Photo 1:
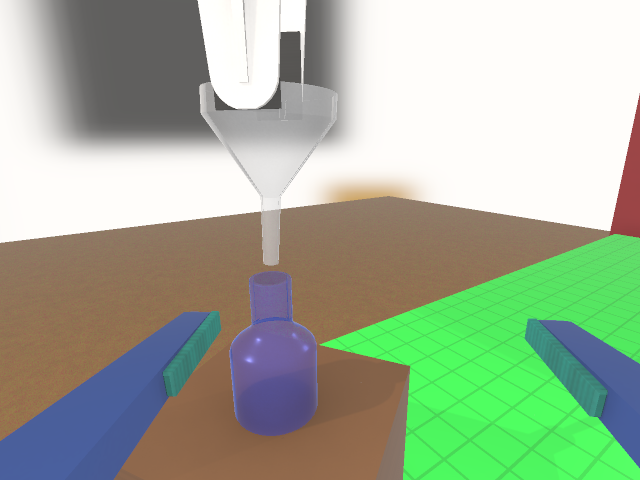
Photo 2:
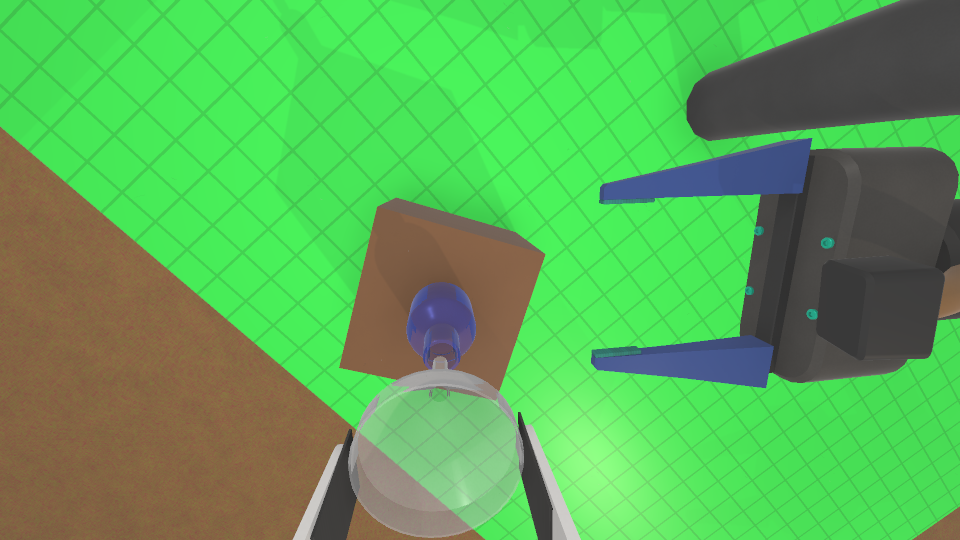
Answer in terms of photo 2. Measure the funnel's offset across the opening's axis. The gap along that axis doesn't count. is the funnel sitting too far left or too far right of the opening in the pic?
too far left
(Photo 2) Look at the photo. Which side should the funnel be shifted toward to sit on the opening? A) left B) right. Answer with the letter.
B
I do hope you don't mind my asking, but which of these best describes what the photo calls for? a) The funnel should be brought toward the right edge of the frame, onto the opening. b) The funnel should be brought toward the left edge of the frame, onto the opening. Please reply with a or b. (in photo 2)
a
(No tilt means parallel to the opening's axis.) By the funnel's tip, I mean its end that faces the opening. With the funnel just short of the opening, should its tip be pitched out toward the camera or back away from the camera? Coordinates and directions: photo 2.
Out toward the camera
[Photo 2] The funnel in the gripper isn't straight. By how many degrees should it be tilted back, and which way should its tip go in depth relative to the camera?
3°, tip toward the camera
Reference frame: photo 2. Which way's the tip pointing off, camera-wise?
Away from the camera.
